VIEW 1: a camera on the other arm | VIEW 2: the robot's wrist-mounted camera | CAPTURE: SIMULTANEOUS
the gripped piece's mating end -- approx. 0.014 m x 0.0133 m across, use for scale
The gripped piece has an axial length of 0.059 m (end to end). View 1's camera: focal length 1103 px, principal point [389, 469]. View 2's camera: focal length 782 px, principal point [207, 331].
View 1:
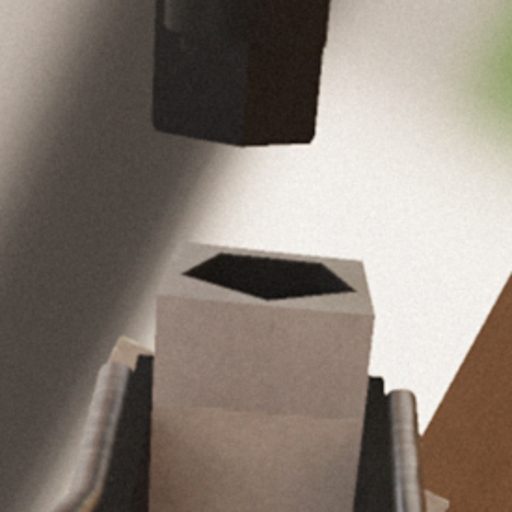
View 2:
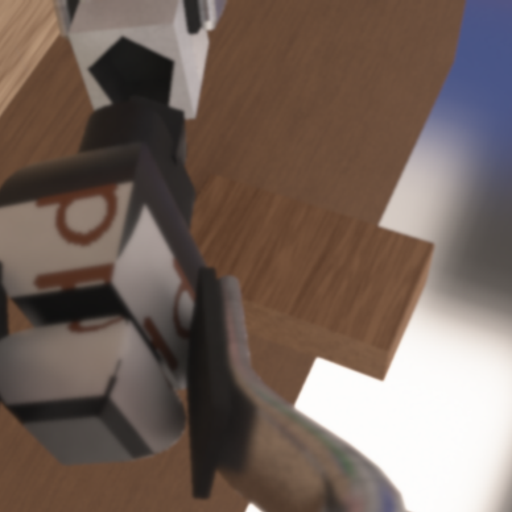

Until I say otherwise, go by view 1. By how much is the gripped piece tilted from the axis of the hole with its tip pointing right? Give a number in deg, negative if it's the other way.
0

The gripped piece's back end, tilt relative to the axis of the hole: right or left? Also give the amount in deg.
0°

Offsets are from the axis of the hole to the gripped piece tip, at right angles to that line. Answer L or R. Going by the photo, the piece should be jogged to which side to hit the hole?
R

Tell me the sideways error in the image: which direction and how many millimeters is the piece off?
Left, 4 mm

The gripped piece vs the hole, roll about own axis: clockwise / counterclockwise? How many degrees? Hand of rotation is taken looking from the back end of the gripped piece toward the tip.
9° counterclockwise

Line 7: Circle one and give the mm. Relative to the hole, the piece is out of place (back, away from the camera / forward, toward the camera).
Back, away from the camera, 2 mm

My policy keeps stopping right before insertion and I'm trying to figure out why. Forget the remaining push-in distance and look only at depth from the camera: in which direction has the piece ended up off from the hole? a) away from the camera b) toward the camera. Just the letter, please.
a
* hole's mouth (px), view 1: [269, 275]
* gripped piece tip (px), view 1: [231, 134]
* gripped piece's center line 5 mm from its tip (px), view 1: [235, 73]
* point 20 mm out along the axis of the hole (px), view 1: [288, 40]
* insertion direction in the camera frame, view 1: [-0.12, 0.90, 0.41]
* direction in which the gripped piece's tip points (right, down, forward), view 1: [-0.12, 0.90, 0.41]
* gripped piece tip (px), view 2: [150, 129]
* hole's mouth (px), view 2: [134, 77]
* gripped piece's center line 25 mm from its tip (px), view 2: [125, 238]
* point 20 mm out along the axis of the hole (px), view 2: [114, 154]
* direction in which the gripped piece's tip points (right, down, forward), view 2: [0.10, -0.80, 0.59]
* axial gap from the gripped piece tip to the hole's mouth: 12 mm
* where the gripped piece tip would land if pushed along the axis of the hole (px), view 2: [160, 86]
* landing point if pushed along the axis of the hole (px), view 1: [223, 264]
